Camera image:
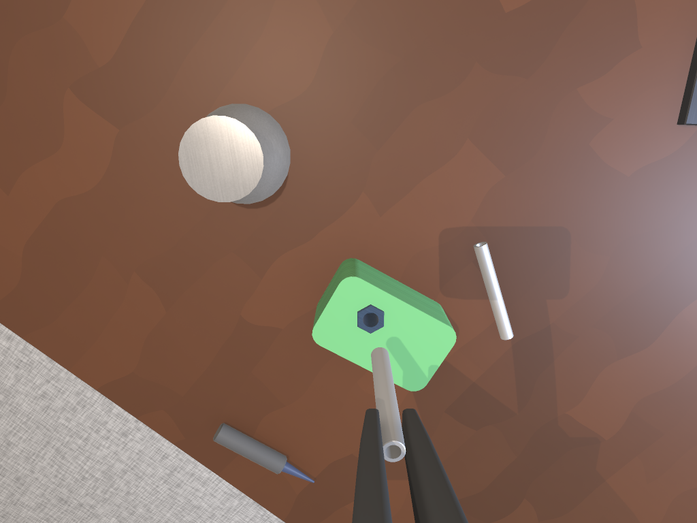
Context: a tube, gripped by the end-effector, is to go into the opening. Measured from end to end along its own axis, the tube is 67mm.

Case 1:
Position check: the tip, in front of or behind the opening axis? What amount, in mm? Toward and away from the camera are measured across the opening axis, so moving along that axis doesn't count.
In front, 1.5 mm
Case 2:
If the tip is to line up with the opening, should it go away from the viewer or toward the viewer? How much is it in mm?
Away, 1.5 mm
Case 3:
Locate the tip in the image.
(379, 355)
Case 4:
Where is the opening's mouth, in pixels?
(370, 319)
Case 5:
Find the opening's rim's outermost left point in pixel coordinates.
(362, 320)
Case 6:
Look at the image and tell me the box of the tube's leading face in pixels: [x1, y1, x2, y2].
[371, 347, 388, 363]
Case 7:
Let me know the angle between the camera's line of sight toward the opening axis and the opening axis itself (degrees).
24°
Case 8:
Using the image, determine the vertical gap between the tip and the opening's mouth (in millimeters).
45.7 mm
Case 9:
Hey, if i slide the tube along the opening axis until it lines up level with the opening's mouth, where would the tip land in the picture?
(374, 317)
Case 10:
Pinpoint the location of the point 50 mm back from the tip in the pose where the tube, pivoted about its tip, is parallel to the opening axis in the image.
(388, 420)
